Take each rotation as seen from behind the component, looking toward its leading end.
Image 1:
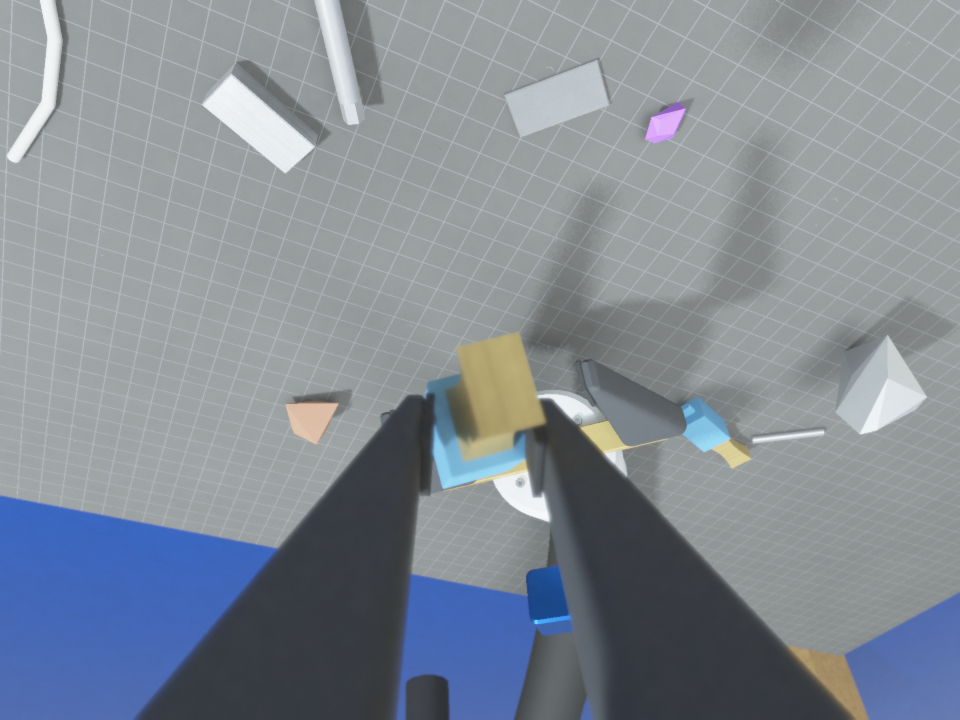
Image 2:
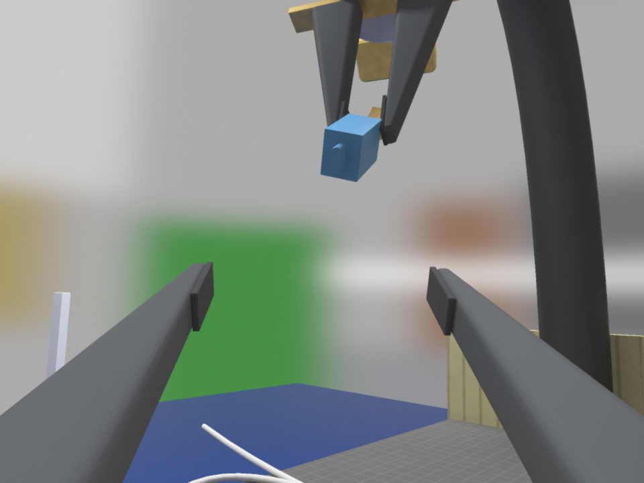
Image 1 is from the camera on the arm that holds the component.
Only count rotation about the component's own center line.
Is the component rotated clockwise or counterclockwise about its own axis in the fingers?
counterclockwise
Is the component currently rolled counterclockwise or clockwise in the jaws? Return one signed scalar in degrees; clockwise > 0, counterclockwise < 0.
-16
